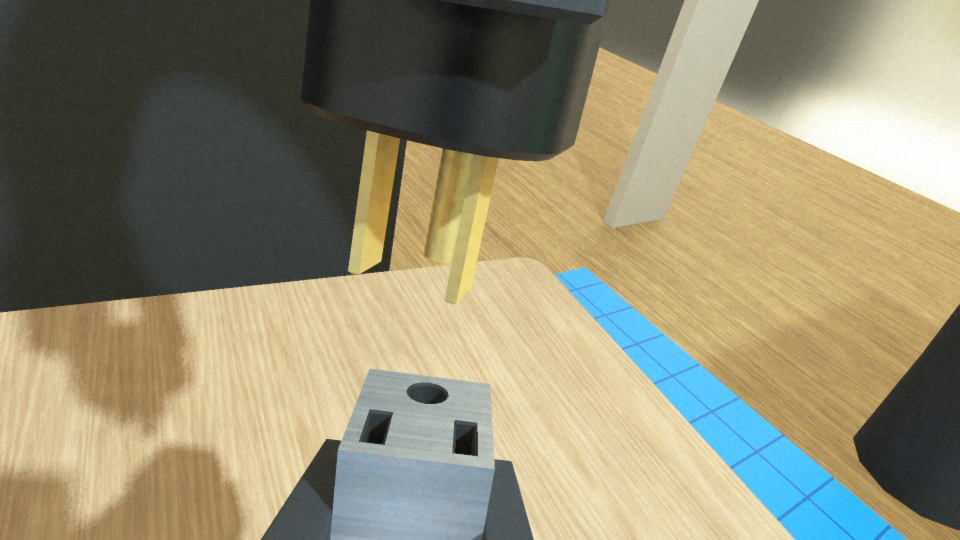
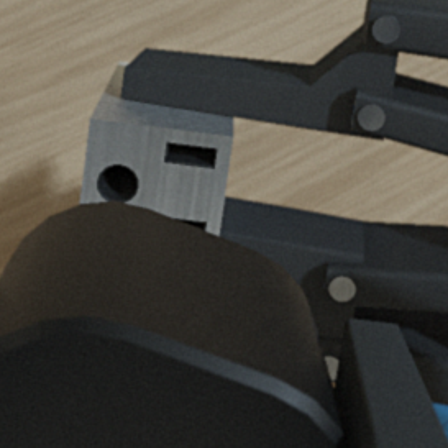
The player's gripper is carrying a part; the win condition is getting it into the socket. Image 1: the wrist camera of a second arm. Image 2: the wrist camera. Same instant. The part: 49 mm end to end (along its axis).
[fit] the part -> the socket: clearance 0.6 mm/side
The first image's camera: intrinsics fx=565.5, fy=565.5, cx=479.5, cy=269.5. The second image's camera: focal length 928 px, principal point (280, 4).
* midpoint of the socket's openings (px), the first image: (424, 412)
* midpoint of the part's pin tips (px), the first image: (425, 271)
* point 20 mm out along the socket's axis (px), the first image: (441, 288)
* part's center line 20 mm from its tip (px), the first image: (452, 120)
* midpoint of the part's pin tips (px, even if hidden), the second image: (157, 269)
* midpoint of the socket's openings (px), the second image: (154, 188)
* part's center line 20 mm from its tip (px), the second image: (152, 340)
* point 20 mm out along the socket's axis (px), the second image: (141, 241)
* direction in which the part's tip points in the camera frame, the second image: [-0.10, -0.13, 0.99]
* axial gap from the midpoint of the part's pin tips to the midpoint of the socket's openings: 23 mm
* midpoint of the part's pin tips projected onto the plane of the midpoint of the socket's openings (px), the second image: (169, 204)
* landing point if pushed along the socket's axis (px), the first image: (406, 420)
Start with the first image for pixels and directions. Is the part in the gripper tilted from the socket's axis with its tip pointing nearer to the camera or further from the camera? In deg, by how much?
2 degrees further
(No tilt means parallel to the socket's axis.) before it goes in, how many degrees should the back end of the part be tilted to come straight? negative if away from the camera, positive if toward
-2°
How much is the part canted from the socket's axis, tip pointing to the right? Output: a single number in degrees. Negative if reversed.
-3
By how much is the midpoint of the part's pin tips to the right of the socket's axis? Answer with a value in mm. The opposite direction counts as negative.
-3
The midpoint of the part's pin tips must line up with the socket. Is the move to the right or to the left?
right
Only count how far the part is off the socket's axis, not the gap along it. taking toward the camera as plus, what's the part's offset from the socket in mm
+3 mm
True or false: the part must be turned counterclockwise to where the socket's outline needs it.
True
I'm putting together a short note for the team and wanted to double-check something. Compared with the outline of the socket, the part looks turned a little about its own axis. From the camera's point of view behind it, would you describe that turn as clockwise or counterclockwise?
Clockwise
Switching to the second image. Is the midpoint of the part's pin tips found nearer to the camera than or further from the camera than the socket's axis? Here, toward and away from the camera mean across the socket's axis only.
further
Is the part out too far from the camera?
Yes
